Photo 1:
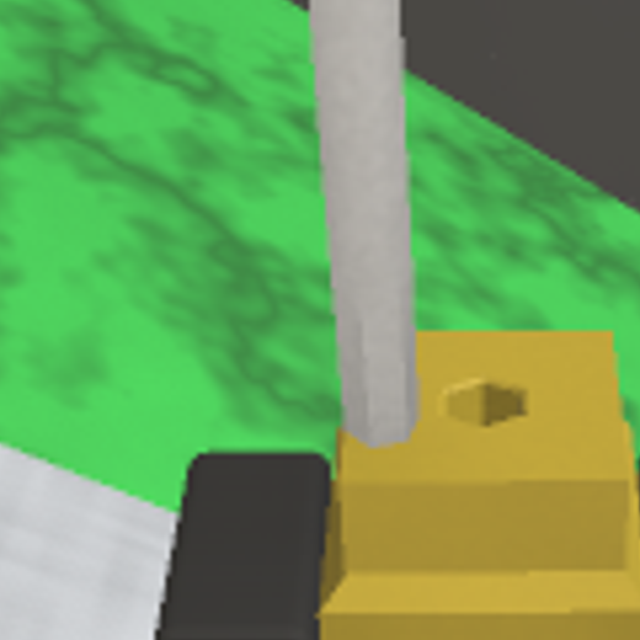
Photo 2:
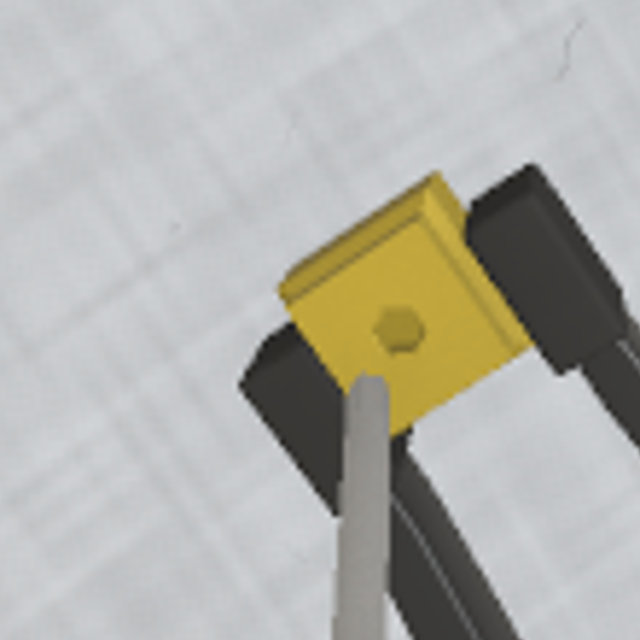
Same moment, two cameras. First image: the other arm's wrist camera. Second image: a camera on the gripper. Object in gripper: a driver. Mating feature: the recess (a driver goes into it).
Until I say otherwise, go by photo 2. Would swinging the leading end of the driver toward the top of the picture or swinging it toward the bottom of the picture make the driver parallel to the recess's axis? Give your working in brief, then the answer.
Leading end at (369, 391)
30 mm back along its center line: (364, 518)
If it were straight, that would be at (335, 473)
The difference has a component of 46.0 px toward the bottom of the picture
At about 11.11 px/mm, that's 46.0 / 11.11 = 4.1 mm
Its back end leans asin(4.1 / 30) = 8° that way, so its leading end points toward the top of the picture
=> Down
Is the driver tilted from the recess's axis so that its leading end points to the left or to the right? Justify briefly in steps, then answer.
Leading end at (369, 391)
30 mm back along its center line: (364, 518)
If it were straight, that would be at (335, 473)
The difference has a component of 27.9 px to the right
At about 11.56 px/mm, that's 27.9 / 11.56 = 2.4 mm
Its back end leans asin(2.4 / 30) = 5° that way, so its leading end points to the left
=> Left
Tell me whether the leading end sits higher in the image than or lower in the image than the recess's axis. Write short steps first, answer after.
Leading end at (369, 391), recess at (398, 332)
Gap along the axis ≈ 0.4 mm
Pushed straight in, it lands at (370, 390)
Its miss has a component of 58.2 px toward the bottom of the picture
Scale that way ≈ 9.8 px/mm
Offset = 58.2 / 9.8 = 5.9 mm
=> Lower
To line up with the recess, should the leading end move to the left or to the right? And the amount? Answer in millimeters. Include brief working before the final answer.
Leading end at (369, 391), recess at (398, 332)
Gap along the axis ≈ 0.4 mm
Pushed straight in, it lands at (370, 390)
Its miss has a component of 28.9 px to the left
Scale that way ≈ 10.12 px/mm
Offset = 28.9 / 10.12 = 2.9 mm
=> 2.9 mm right
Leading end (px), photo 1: (382, 426)
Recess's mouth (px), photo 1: (483, 401)
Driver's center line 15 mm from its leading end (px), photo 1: (367, 208)
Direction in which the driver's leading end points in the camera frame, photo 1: [0.00, 0.66, 0.75]
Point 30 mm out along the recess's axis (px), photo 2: (367, 405)
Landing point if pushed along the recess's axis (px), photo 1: (382, 433)
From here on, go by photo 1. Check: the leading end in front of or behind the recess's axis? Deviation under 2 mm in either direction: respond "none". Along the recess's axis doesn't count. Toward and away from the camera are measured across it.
In front
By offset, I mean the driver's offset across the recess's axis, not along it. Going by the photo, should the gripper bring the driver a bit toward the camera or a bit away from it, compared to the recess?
A bit away from the camera, 3.1 mm.
